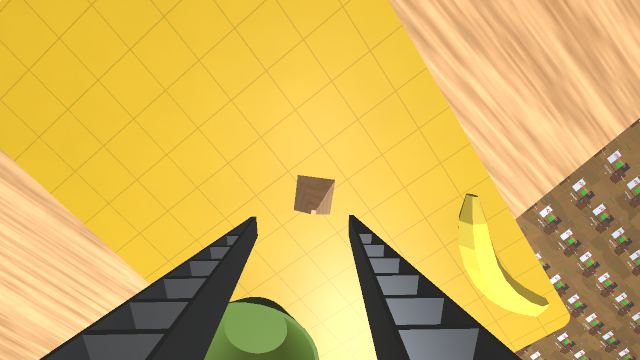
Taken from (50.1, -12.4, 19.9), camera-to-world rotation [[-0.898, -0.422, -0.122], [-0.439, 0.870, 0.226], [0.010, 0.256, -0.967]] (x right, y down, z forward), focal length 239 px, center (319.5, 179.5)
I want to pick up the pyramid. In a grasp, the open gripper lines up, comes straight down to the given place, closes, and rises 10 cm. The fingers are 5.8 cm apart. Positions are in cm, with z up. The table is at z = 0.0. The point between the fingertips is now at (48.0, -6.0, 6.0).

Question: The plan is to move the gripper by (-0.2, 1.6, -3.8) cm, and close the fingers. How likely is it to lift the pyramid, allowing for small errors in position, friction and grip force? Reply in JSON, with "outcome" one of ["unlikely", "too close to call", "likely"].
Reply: {"outcome": "unlikely"}
